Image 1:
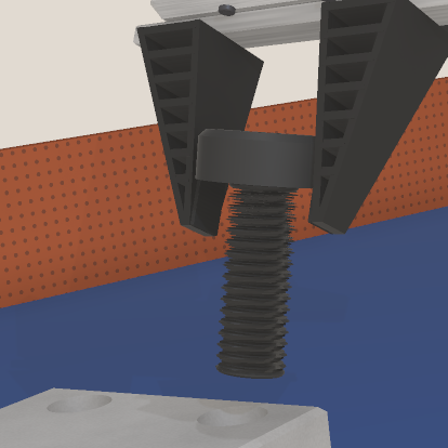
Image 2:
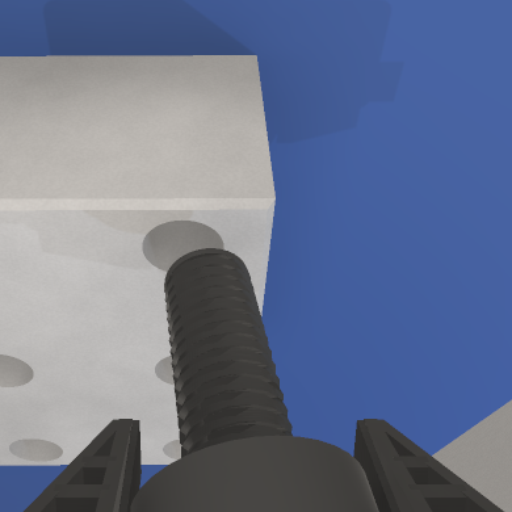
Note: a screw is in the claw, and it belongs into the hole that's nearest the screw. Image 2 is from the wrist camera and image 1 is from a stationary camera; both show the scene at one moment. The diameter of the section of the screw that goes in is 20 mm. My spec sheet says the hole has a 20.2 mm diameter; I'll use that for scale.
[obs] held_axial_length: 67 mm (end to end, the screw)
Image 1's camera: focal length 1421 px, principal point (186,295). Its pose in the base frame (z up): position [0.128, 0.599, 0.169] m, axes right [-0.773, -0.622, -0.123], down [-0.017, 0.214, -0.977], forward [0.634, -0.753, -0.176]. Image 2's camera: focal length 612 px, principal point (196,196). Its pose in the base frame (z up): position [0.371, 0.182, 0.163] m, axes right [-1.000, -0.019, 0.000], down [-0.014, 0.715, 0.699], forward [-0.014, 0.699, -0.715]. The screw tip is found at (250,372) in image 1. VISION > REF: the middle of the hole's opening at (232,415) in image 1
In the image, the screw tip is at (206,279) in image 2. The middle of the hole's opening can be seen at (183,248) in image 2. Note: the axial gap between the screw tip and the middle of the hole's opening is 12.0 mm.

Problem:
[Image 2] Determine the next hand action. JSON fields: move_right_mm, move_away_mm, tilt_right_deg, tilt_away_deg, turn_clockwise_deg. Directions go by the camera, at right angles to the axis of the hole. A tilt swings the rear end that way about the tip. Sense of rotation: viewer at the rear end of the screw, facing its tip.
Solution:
{"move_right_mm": -5.5, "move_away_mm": 3.3, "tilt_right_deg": -7, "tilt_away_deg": 9, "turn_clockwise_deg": 0}

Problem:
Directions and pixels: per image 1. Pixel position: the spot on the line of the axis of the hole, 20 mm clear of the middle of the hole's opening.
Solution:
(224,347)

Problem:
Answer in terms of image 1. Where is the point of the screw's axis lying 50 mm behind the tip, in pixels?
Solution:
(263,194)

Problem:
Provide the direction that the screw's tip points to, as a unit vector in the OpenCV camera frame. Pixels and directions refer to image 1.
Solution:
[-0.07, 0.99, 0.12]

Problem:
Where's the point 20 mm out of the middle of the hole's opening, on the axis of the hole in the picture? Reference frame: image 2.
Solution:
(181,316)

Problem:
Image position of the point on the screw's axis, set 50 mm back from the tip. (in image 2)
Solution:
(245,488)

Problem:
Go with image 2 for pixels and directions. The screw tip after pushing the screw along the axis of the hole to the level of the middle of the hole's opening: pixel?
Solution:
(205,239)

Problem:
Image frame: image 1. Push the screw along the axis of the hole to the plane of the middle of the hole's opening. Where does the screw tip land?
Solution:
(255,413)
